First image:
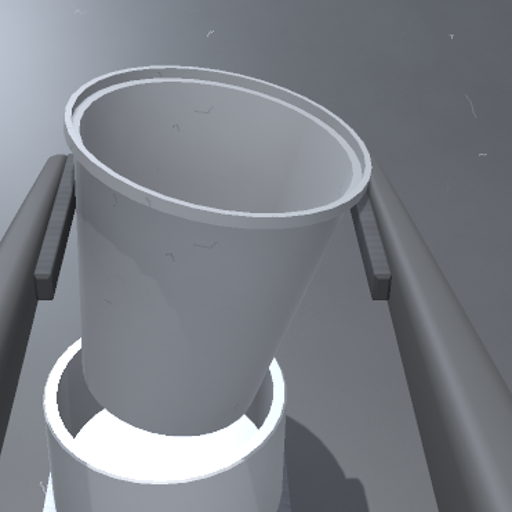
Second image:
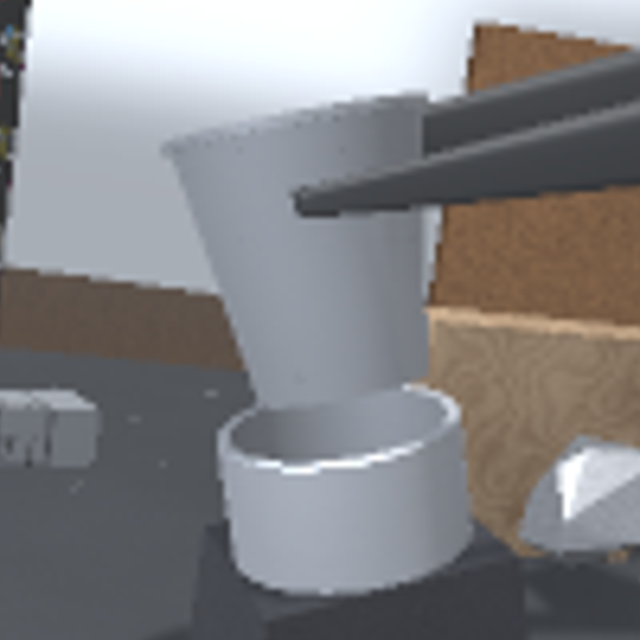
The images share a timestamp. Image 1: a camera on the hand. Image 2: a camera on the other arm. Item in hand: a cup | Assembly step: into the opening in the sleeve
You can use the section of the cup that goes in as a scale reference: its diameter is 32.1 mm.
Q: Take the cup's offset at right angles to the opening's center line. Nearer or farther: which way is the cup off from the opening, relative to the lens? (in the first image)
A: Nearer
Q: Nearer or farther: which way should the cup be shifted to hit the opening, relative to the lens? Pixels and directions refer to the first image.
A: Farther
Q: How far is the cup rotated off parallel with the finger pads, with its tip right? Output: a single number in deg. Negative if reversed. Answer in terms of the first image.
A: -10.4
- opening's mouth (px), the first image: (165, 386)
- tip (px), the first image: (170, 370)
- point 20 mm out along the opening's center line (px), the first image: (162, 301)
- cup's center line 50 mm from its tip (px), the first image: (219, 132)
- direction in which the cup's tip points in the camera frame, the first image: [-0.18, 0.87, 0.45]
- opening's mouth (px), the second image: (337, 421)
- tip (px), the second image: (344, 388)
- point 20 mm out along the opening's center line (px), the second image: (324, 319)
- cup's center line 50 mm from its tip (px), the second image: (293, 121)
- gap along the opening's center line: 6 mm
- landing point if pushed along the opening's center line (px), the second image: (347, 417)
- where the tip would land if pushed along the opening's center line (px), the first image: (170, 395)
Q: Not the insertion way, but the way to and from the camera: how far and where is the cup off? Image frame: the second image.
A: 2 mm too far from the camera
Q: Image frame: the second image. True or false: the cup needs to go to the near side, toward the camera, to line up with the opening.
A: True
